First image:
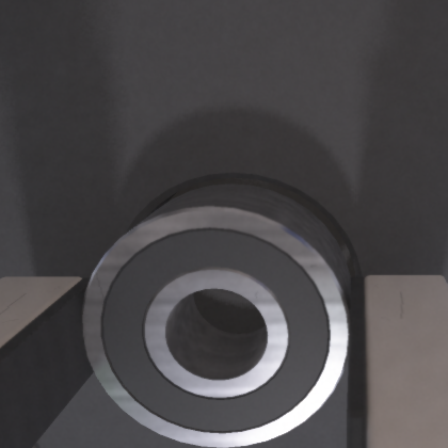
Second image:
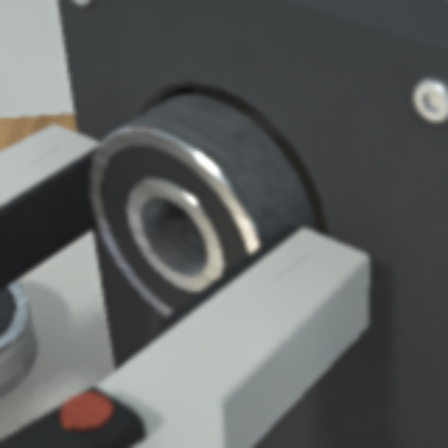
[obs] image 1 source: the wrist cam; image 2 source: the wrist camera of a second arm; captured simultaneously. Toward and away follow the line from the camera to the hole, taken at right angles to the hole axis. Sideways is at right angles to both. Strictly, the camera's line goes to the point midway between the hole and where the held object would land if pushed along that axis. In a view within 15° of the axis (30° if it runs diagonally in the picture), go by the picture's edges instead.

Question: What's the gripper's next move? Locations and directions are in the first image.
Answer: It's lined up and straight, so push it straight in.
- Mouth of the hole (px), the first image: (239, 293)
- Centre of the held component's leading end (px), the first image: (237, 294)
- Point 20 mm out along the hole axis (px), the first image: (182, 408)
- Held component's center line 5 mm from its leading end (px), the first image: (226, 315)
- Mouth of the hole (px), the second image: (226, 198)
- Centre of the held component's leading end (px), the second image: (223, 201)
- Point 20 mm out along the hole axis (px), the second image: (109, 281)
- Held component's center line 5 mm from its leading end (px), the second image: (196, 220)
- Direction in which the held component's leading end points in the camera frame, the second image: [0.65, -0.51, 0.56]
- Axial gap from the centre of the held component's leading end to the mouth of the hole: 0.6 mm
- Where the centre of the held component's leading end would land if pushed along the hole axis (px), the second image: (226, 199)
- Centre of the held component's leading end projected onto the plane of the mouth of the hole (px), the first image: (238, 292)
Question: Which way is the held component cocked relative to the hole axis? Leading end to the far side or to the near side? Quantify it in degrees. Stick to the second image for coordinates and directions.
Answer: 0 degrees
